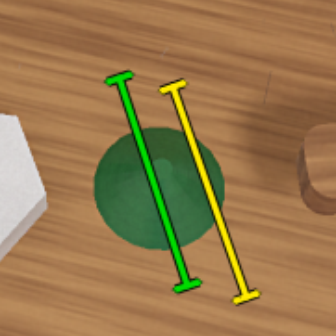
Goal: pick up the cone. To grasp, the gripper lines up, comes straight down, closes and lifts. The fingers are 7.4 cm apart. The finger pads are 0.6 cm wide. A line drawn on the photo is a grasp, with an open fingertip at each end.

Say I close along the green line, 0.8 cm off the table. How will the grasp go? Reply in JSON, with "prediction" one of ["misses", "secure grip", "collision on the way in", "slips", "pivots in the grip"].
{"prediction": "slips"}
